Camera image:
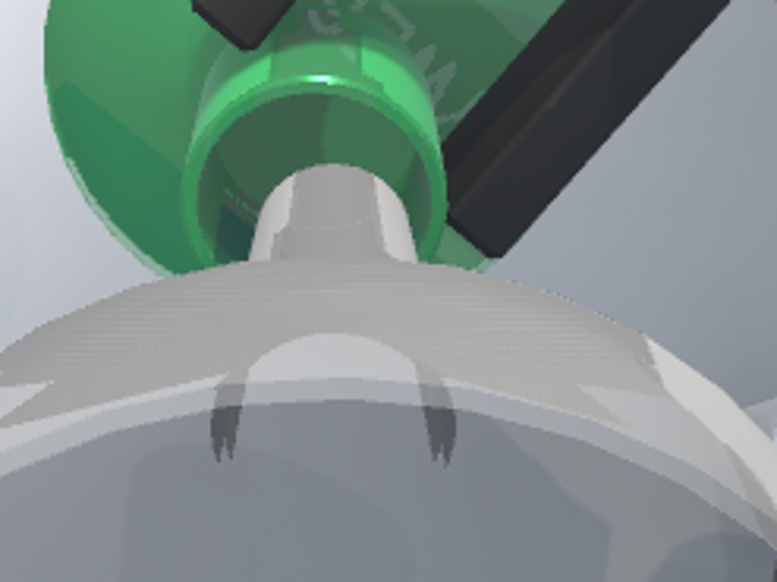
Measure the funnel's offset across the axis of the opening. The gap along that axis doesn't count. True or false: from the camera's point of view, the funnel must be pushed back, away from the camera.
True
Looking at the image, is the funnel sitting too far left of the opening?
No
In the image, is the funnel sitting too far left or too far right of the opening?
Right
